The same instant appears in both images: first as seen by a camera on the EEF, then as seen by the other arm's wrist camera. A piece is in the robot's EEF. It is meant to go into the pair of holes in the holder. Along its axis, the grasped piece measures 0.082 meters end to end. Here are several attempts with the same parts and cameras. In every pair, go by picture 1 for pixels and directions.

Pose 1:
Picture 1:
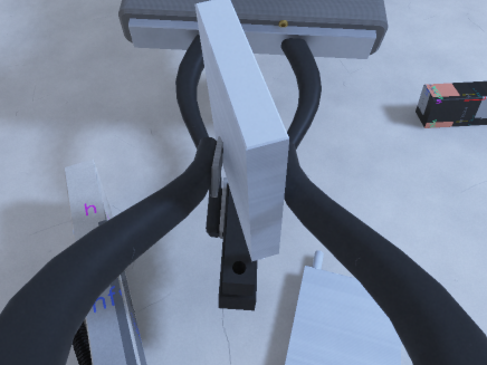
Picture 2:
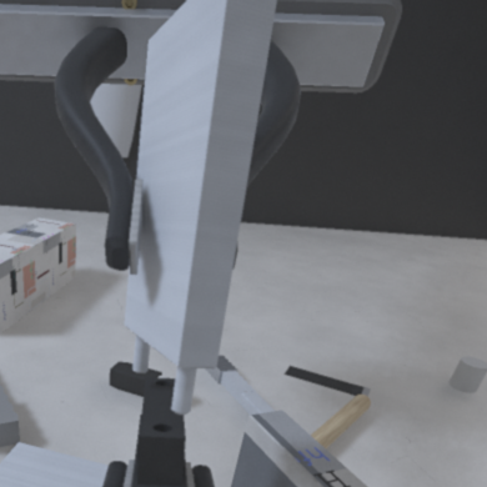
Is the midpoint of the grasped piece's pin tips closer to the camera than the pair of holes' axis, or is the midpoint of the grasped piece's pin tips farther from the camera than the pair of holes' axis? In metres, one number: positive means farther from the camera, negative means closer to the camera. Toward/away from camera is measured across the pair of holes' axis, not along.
0.0029

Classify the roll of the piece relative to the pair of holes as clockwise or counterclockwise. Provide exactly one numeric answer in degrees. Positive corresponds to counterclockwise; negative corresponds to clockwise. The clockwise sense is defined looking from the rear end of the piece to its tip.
18.8

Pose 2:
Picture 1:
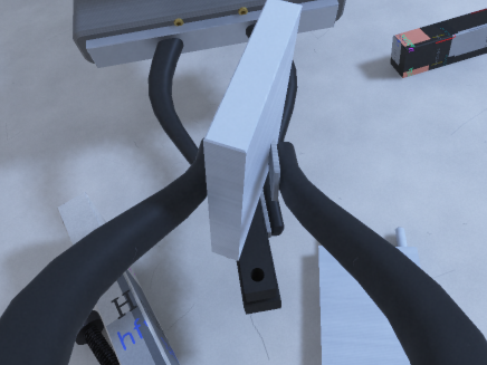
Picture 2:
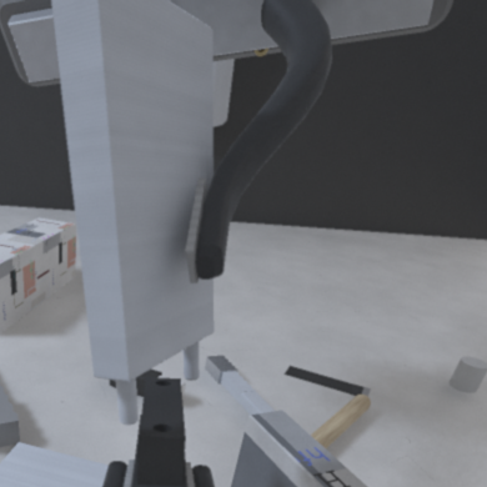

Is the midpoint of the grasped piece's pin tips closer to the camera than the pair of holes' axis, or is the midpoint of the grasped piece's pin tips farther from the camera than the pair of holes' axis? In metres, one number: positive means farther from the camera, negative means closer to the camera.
0.0061

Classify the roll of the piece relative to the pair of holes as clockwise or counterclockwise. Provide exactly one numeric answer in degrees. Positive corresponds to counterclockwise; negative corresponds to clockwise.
-27.6

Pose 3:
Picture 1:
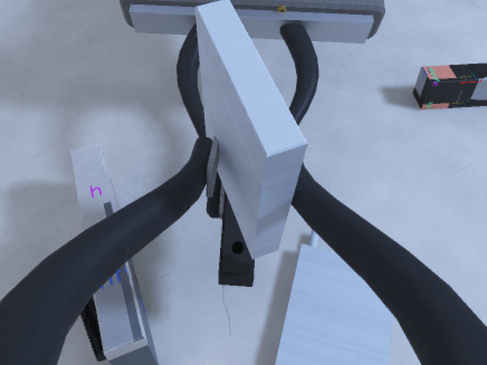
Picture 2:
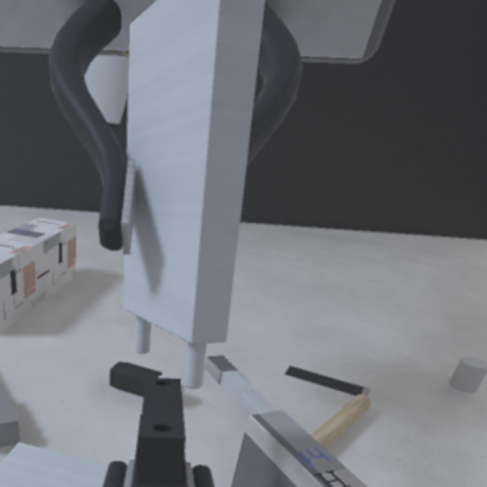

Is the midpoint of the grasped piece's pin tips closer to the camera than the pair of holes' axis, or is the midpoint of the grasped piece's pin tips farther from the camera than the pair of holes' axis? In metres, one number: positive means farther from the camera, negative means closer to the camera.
-0.0050

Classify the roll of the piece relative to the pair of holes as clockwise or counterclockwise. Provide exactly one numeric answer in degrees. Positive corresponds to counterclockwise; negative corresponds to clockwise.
23.9

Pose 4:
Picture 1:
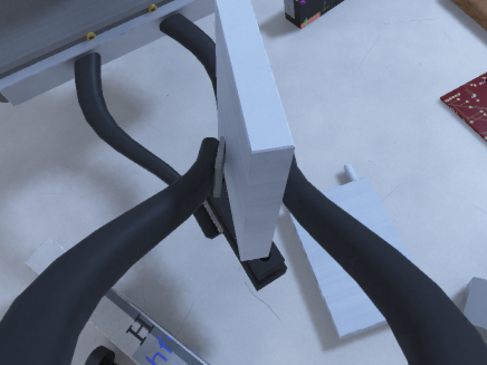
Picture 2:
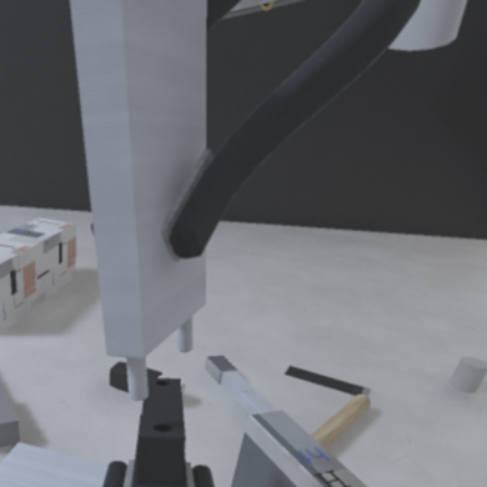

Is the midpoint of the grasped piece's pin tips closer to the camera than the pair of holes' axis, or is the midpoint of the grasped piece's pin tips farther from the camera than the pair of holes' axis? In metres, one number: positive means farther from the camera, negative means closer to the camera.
0.0000

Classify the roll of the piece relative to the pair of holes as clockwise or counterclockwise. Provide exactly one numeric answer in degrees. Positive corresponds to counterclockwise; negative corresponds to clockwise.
-20.6

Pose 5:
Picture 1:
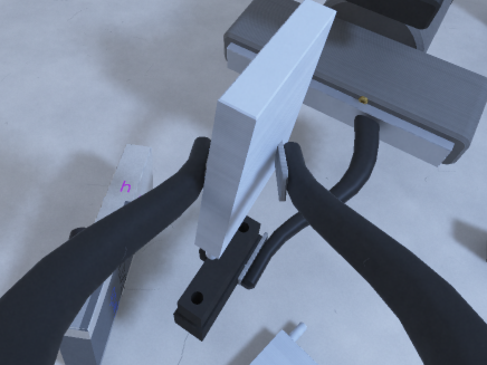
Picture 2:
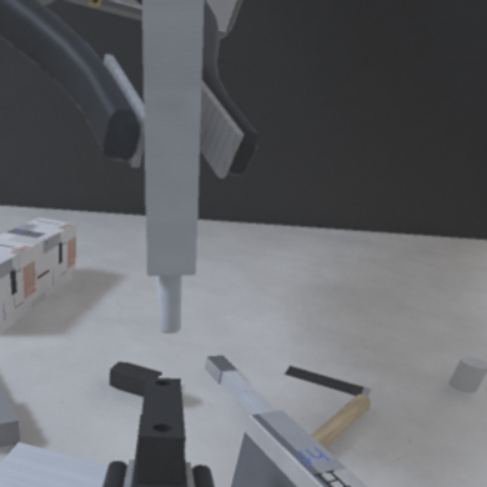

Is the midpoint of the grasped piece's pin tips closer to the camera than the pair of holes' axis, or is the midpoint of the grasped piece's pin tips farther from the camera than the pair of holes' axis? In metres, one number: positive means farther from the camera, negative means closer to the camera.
0.0073

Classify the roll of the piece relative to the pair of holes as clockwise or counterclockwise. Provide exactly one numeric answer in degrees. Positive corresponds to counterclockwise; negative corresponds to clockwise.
1.9
